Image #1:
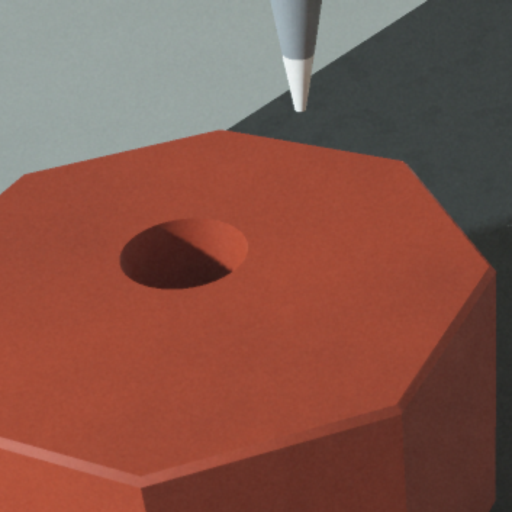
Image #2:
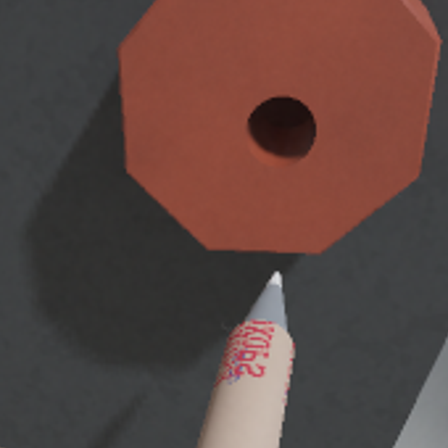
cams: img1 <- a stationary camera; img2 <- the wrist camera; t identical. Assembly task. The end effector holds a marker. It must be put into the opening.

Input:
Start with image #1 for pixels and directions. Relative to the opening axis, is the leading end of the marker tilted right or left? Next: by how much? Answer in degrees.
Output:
left, 3°
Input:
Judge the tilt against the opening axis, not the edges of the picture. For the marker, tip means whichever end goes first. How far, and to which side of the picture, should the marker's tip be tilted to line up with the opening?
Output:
3° to the right
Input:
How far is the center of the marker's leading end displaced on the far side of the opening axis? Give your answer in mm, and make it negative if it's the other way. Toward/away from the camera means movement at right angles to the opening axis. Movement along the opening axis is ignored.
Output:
36.1
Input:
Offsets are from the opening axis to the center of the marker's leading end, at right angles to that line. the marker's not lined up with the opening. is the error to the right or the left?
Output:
to the right
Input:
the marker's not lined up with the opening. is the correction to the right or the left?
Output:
to the left
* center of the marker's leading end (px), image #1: (300, 109)
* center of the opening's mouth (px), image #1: (183, 252)
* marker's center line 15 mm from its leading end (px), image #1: (297, 23)
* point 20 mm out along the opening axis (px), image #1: (164, 130)
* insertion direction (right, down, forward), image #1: [0.06, 0.76, 0.64]
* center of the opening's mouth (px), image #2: (280, 132)
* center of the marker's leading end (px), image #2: (276, 274)
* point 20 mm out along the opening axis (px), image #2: (274, 157)
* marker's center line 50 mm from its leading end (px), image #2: (254, 371)
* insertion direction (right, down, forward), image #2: [0.22, -0.58, 0.78]
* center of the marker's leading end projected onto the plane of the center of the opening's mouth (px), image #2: (277, 271)
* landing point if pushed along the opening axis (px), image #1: (301, 121)
